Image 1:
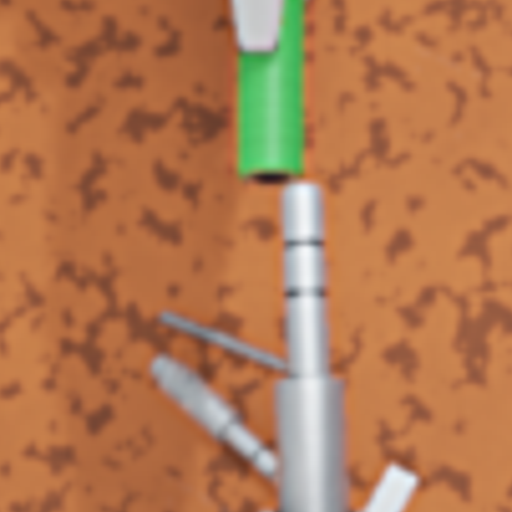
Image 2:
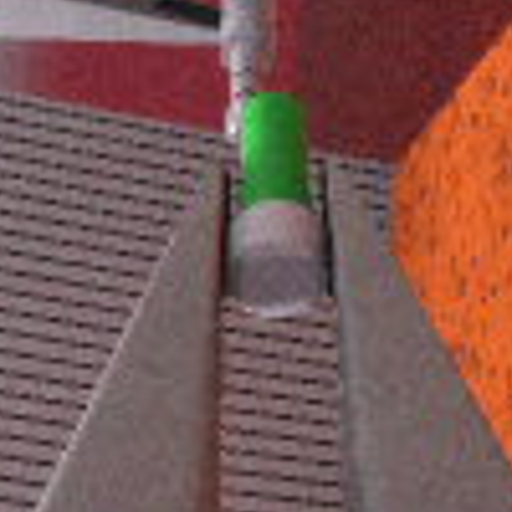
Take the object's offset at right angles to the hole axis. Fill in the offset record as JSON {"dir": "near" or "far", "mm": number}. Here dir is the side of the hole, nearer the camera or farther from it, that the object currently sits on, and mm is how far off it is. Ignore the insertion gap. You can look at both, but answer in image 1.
{"dir": "near", "mm": 4}
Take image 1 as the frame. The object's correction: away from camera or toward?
Away from the camera.
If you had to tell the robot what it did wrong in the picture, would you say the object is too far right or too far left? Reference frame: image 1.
I'd say it's too far right.
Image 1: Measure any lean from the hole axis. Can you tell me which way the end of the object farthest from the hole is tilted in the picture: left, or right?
Right
